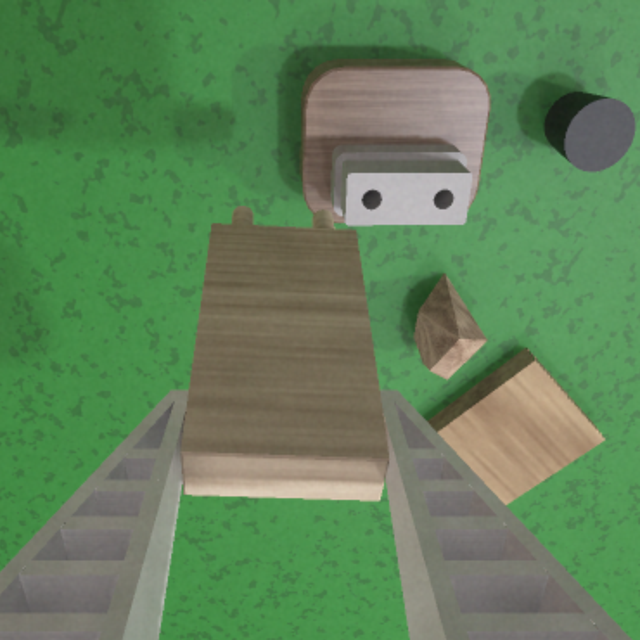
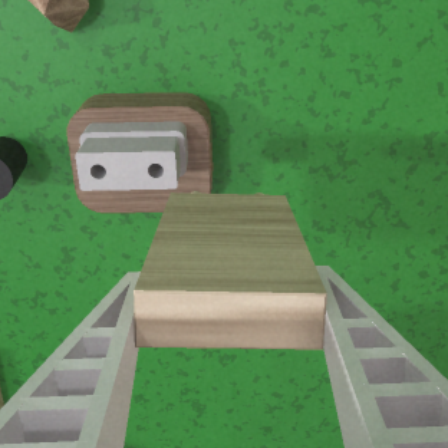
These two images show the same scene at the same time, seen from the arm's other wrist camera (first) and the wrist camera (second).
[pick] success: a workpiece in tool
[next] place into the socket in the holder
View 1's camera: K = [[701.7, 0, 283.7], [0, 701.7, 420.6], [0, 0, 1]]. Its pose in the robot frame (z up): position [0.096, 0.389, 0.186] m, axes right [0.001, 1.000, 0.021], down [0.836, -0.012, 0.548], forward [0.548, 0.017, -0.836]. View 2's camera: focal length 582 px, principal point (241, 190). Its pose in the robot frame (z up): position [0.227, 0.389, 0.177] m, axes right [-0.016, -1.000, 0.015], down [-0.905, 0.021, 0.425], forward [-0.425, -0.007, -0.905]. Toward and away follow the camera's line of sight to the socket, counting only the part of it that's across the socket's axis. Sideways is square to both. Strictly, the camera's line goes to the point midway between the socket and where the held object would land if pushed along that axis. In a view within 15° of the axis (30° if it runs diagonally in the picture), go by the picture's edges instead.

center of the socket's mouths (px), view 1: (407, 199)
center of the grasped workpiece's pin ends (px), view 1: (282, 216)
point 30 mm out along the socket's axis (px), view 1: (429, 236)
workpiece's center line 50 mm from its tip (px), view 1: (283, 346)
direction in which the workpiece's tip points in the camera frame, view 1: [0.00, -0.71, 0.71]
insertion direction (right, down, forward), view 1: [-0.02, -0.55, 0.84]
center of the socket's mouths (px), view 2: (126, 171)
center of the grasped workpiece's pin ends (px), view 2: (227, 199)
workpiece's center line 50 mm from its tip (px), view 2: (228, 254)
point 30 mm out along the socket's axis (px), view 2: (110, 212)
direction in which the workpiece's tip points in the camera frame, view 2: [-0.03, -0.23, 0.97]
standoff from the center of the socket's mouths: 20 mm
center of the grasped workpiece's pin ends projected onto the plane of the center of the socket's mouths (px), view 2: (227, 173)
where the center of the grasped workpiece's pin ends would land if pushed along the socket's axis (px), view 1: (281, 193)
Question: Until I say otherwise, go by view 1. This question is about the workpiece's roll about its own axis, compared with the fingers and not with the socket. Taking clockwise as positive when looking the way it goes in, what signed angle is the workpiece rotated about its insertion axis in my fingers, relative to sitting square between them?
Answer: 3°
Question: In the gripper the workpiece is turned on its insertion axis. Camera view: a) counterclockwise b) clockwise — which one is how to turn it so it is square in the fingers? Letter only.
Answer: a
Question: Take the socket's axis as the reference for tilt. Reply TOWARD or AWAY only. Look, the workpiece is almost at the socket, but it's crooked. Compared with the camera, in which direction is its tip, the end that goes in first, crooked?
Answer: TOWARD
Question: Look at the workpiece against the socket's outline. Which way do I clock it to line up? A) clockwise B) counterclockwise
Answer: B
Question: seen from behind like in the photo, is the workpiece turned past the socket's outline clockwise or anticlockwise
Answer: clockwise
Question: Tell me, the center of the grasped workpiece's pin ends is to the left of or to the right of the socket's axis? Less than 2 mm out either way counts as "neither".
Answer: left
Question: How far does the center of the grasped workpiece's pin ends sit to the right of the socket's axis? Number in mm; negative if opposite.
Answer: -31
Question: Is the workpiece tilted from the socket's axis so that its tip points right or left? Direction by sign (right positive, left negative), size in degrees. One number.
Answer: 5
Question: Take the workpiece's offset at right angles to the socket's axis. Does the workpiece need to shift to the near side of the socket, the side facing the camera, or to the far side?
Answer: far
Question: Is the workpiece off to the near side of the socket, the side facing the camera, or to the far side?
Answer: near
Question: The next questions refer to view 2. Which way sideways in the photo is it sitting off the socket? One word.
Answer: right
